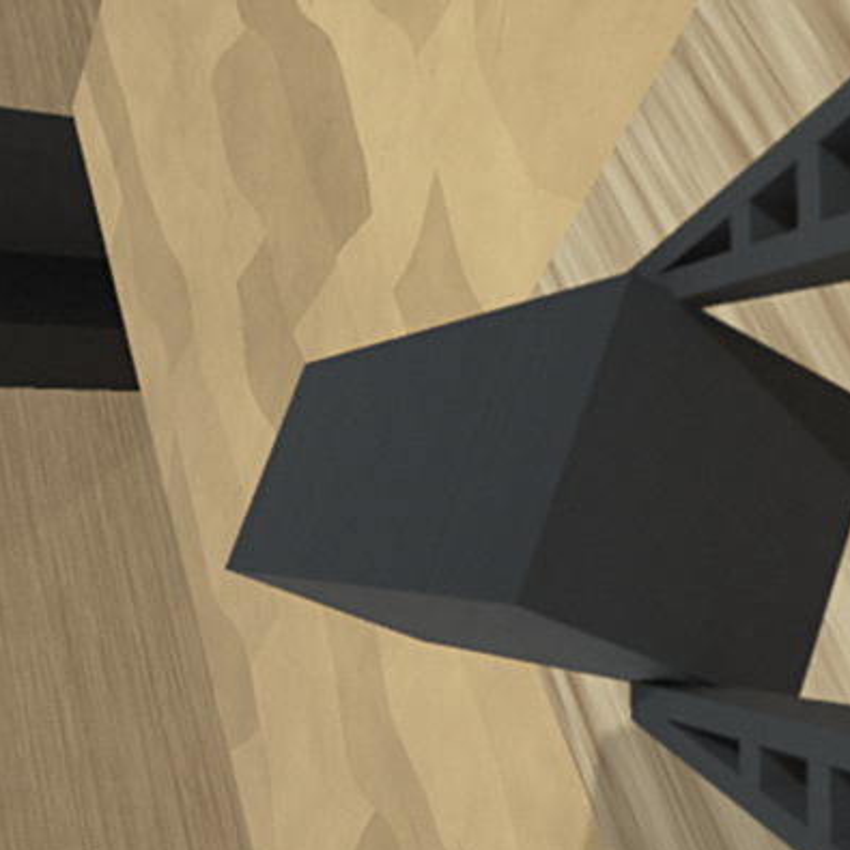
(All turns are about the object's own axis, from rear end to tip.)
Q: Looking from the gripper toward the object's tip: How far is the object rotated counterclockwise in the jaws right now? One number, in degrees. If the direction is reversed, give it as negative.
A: -23
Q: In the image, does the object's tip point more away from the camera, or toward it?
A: away
